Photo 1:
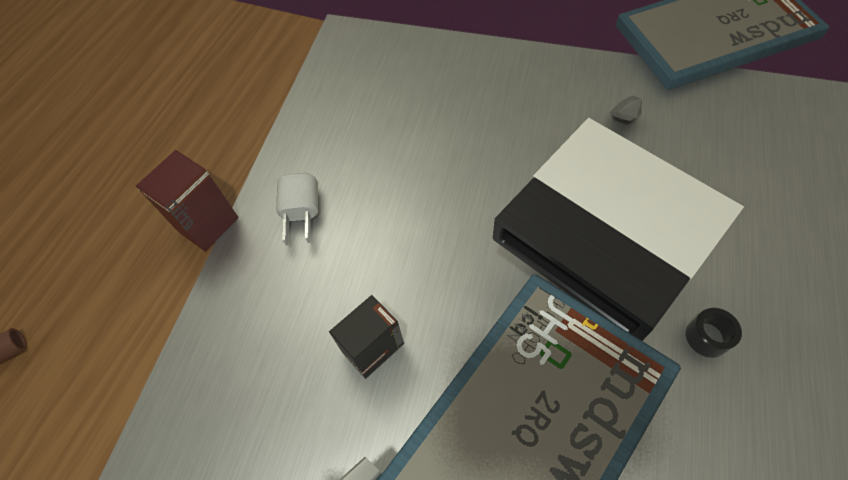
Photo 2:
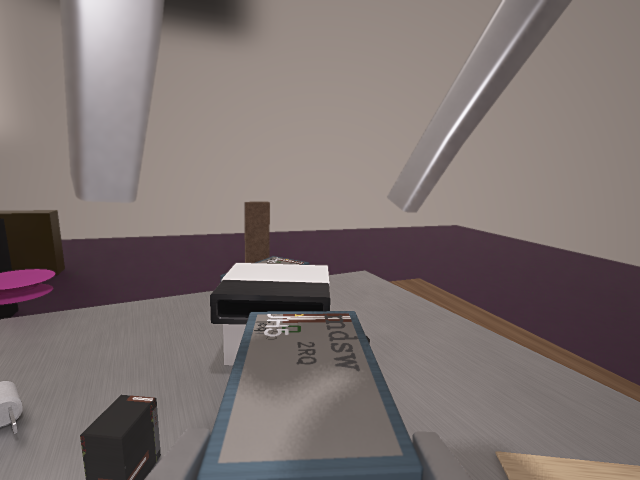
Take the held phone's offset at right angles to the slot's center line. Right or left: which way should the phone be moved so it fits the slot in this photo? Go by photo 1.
left
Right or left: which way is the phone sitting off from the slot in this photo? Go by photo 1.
right
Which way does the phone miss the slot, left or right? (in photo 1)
right
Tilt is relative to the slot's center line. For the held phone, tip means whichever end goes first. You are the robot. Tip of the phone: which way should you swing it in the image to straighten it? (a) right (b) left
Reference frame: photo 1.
a
